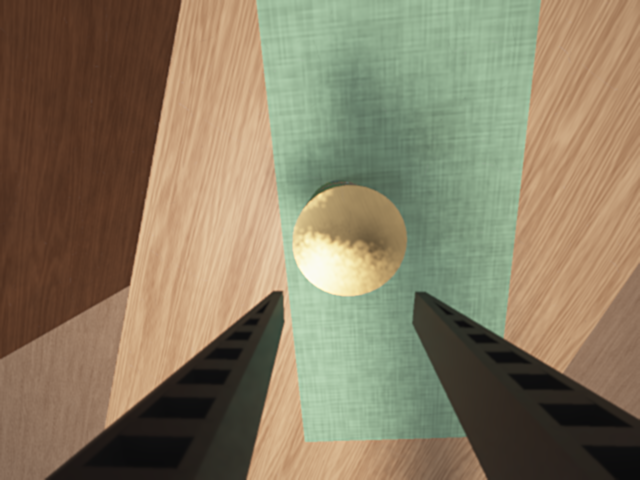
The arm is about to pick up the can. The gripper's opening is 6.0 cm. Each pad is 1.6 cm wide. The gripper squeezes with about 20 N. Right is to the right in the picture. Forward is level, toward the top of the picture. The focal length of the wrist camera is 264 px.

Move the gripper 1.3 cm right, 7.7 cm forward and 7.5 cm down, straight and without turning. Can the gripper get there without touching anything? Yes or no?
No
